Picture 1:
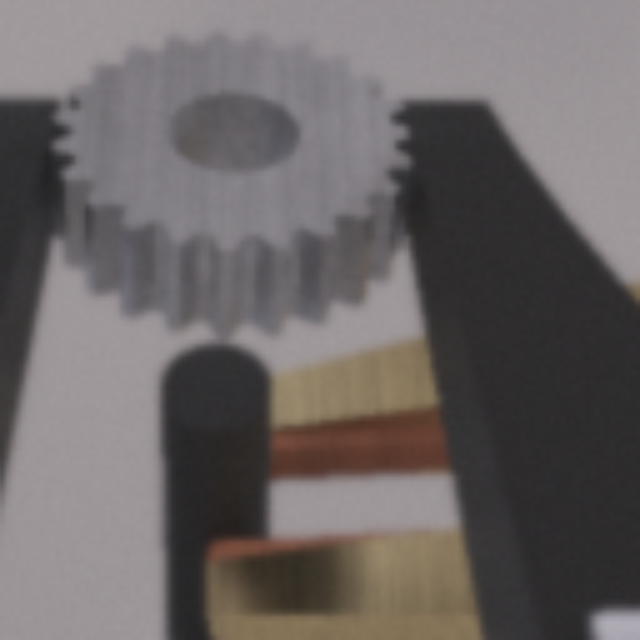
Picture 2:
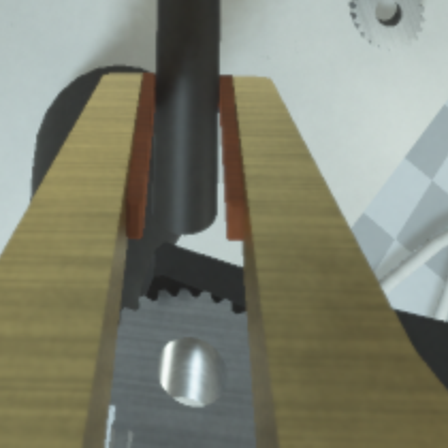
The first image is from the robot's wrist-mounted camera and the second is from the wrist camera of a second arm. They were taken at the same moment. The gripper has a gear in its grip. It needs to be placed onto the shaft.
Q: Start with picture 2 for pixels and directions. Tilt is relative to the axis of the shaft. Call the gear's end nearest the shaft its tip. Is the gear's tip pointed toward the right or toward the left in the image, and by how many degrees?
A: Toward the right, 6°
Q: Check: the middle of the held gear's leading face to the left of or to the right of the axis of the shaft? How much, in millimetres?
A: right, 1.5 mm
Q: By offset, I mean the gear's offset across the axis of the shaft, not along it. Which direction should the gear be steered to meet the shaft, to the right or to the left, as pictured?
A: It should be steered to the left.
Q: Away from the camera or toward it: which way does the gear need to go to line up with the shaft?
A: away
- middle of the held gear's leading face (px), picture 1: (230, 218)
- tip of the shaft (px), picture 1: (216, 385)
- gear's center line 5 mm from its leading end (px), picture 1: (232, 167)
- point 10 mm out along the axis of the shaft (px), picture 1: (216, 305)
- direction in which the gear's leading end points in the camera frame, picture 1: [-0.06, 0.86, 0.51]
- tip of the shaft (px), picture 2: (185, 209)
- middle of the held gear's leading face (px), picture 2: (192, 370)
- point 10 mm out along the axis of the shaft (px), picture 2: (183, 279)
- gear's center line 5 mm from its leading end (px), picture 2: (188, 407)
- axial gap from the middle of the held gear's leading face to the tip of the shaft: 21.5 mm
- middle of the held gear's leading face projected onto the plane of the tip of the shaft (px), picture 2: (195, 215)
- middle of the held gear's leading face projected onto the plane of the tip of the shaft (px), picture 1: (229, 399)
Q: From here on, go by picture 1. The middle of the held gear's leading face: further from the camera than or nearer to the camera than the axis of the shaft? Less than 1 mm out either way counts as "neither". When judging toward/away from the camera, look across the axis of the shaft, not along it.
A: nearer
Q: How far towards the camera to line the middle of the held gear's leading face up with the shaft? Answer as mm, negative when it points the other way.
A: -1.5
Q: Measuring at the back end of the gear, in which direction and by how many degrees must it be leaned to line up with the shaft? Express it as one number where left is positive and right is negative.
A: +2°
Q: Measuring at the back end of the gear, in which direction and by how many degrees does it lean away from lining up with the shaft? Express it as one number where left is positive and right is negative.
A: -2°
